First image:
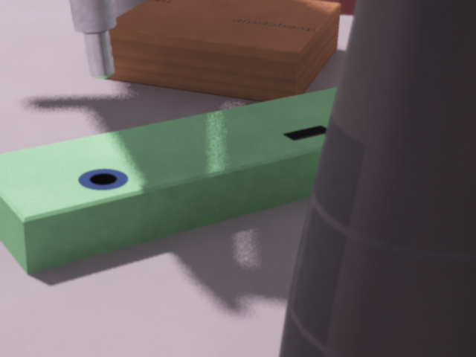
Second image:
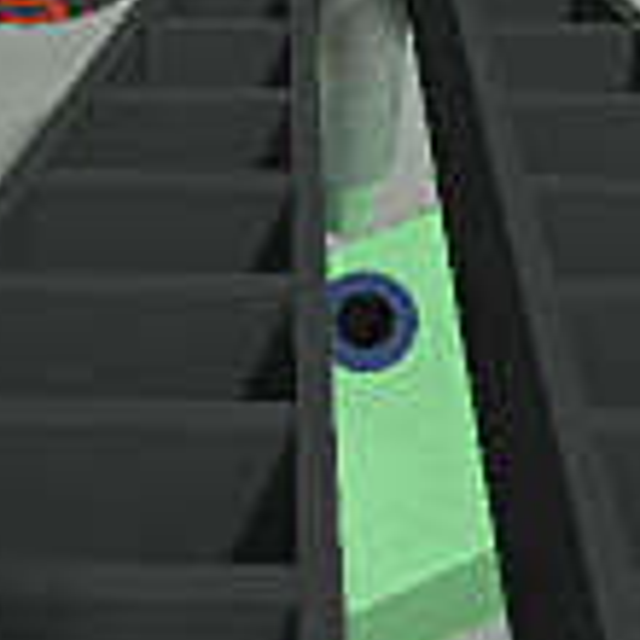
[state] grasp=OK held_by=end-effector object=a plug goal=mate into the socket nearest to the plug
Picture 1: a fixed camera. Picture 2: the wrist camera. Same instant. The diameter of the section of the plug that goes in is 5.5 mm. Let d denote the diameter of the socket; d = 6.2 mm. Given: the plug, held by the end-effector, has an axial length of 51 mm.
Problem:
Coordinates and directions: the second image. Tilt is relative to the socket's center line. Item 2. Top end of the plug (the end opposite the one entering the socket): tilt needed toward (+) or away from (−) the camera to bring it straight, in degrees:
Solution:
-2.2°

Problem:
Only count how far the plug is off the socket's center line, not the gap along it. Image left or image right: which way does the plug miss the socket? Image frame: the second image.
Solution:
Image left

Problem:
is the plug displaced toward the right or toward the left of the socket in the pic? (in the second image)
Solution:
toward the left

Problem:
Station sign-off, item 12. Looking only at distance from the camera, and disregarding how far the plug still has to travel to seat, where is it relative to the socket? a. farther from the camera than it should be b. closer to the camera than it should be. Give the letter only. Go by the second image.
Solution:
b

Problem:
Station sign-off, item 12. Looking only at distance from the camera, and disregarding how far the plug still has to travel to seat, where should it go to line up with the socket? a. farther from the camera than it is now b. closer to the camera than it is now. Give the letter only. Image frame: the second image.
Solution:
a

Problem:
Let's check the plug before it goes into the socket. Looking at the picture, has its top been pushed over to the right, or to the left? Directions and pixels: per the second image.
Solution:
Right
